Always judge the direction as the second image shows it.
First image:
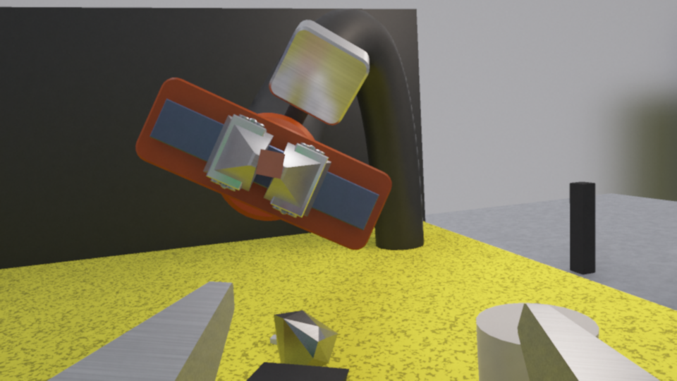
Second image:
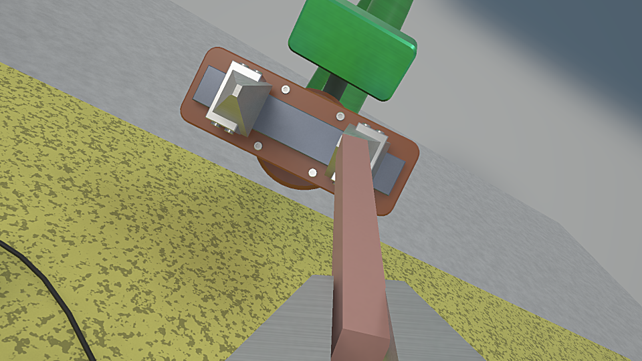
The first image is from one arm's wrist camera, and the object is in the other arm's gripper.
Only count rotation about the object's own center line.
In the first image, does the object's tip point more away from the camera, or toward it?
Toward
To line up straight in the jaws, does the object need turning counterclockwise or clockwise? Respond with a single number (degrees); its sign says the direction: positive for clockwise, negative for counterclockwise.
-12.3
